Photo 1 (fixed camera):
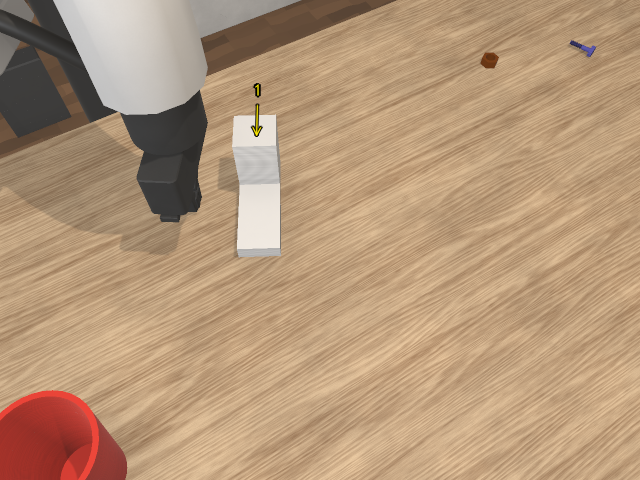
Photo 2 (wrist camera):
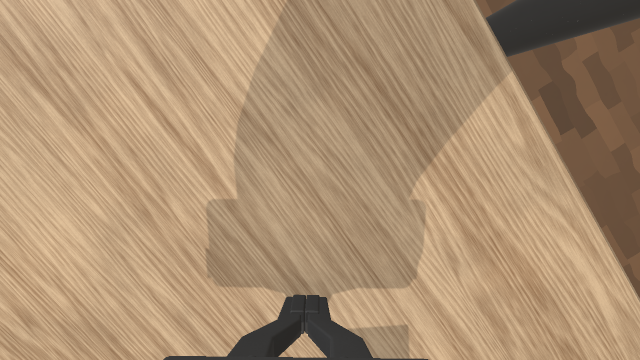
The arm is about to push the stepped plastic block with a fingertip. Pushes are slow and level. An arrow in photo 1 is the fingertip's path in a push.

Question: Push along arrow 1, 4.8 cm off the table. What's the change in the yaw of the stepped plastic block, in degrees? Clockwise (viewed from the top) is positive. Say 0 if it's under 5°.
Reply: 0

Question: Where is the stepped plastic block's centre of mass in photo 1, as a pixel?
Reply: (258, 173)
